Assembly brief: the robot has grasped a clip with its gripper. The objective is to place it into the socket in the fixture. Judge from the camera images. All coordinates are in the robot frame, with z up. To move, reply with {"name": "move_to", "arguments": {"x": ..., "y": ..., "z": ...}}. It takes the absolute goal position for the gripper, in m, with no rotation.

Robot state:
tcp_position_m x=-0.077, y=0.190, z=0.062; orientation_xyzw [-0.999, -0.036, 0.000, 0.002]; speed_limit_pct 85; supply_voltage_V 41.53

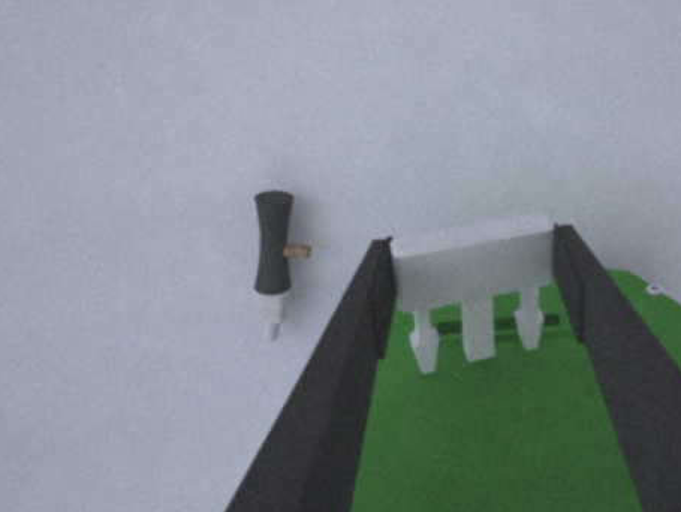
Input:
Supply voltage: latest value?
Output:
41.53 V
